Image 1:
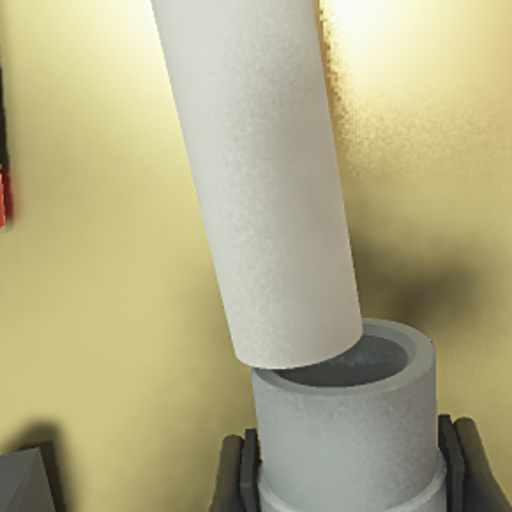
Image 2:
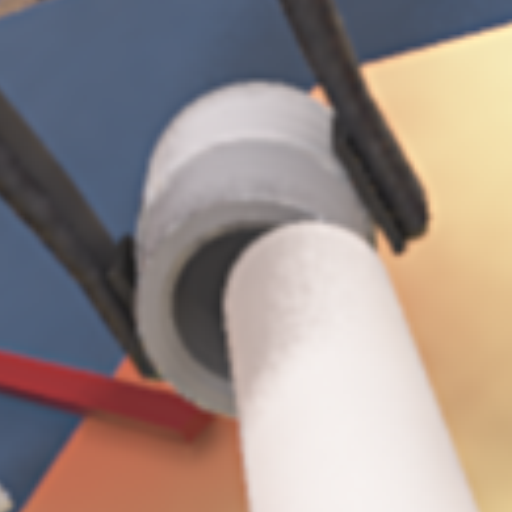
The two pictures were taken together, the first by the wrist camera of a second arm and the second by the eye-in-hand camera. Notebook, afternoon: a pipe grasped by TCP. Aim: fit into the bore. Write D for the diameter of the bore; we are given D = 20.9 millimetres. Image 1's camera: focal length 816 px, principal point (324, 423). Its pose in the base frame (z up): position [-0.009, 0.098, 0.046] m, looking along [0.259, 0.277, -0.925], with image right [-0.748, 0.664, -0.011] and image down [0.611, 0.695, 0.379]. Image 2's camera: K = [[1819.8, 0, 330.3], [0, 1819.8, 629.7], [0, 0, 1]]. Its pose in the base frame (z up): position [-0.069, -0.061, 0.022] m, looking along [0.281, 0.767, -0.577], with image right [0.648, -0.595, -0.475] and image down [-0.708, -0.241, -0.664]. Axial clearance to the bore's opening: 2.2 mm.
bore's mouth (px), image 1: (342, 353)
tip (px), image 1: (298, 338)
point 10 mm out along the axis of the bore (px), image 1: (337, 293)
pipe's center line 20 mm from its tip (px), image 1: (274, 216)
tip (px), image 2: (309, 305)
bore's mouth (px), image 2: (254, 312)
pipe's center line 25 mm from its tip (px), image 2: (327, 380)
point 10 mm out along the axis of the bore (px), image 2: (253, 343)
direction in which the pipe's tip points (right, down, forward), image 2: [-0.09, -0.49, 0.87]
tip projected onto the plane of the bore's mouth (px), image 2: (309, 298)
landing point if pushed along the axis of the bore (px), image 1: (300, 351)
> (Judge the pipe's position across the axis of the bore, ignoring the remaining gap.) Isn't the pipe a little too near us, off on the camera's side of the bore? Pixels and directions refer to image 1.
No
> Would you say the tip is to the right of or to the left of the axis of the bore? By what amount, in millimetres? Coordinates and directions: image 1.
7 mm left
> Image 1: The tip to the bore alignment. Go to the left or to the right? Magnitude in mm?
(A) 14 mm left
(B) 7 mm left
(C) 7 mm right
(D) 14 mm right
C
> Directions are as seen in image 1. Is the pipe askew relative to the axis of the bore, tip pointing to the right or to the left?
right
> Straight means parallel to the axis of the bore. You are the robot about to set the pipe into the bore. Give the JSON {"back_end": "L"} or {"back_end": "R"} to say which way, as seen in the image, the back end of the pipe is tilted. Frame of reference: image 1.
{"back_end": "L"}
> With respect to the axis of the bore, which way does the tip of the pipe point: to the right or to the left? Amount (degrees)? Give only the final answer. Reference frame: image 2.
4° left
